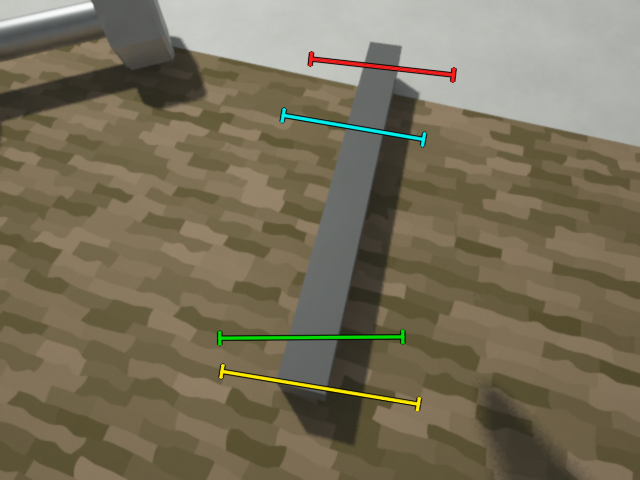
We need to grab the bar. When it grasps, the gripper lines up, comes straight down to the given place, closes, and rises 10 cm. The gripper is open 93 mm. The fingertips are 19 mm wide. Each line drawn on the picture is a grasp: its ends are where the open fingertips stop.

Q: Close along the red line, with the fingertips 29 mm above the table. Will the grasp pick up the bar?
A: No.

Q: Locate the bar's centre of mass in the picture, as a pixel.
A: [351, 189]
